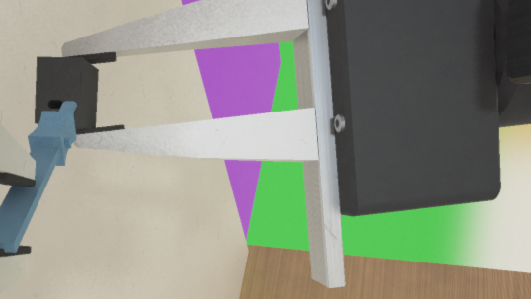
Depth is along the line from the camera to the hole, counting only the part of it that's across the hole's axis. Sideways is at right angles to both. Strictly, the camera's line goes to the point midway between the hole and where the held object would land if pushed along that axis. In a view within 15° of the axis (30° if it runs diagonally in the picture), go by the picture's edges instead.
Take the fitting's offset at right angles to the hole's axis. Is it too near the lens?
Yes

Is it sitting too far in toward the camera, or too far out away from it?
Too far in toward the camera

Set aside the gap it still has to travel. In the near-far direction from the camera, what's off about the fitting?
It's too near the camera.

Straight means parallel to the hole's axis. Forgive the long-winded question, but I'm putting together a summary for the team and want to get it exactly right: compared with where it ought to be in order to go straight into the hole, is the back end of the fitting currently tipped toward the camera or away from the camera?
Toward

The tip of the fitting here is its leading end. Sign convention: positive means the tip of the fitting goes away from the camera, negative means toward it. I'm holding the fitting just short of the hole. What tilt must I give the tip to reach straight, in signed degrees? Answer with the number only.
-18

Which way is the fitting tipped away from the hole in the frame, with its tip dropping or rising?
rising

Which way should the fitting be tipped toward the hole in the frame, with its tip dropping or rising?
dropping

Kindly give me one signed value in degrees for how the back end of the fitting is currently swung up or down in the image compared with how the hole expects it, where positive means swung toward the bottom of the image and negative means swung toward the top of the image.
+29°
